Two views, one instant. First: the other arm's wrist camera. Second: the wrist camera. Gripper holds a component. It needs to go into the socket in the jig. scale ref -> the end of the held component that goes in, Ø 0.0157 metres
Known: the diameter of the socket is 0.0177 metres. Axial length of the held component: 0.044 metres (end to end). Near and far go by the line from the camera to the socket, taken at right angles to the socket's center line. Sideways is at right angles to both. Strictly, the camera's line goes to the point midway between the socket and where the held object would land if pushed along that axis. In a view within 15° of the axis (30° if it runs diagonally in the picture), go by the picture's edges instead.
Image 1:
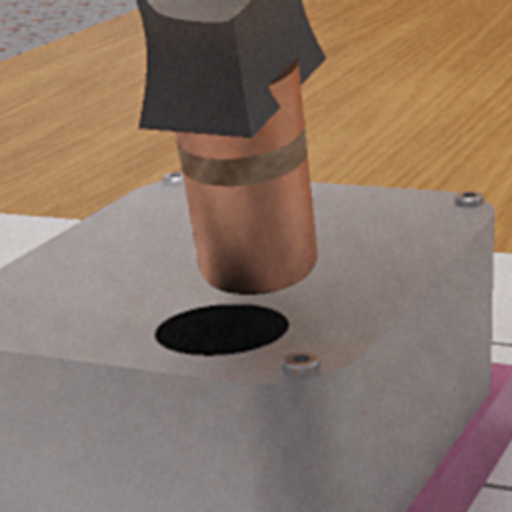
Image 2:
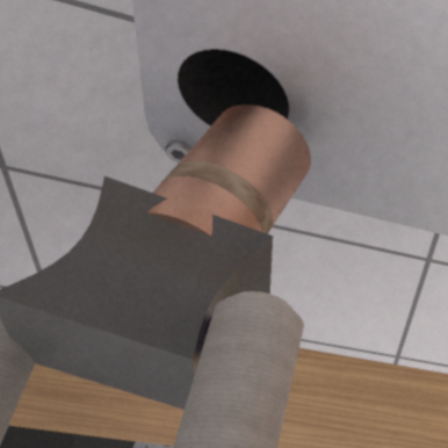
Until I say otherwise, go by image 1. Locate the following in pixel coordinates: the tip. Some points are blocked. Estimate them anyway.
[259, 265]

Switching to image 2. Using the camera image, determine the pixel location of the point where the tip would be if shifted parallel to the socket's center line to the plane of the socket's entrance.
[276, 120]

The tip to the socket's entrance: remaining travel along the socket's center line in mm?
6.4 mm

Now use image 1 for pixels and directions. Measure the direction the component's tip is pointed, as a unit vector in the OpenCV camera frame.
[0.11, 0.75, 0.65]

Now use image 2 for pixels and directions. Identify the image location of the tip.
[266, 143]

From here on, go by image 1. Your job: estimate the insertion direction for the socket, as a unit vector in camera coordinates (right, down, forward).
[0.07, 0.86, 0.51]

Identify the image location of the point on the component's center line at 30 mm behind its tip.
[227, 37]

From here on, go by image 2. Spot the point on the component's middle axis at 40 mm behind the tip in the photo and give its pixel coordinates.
[124, 330]

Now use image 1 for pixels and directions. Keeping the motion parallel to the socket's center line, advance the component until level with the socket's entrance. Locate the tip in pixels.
[262, 311]

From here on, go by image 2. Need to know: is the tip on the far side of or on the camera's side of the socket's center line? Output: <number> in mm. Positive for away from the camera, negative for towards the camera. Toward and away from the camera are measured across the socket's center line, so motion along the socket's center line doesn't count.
0.6

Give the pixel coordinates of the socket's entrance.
[234, 96]

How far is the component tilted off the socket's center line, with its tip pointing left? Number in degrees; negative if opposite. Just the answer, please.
-9.1

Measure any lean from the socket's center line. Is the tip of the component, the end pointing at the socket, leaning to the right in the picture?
Yes

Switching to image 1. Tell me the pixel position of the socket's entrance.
[221, 328]

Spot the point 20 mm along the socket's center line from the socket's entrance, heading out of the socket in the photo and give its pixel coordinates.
[207, 176]
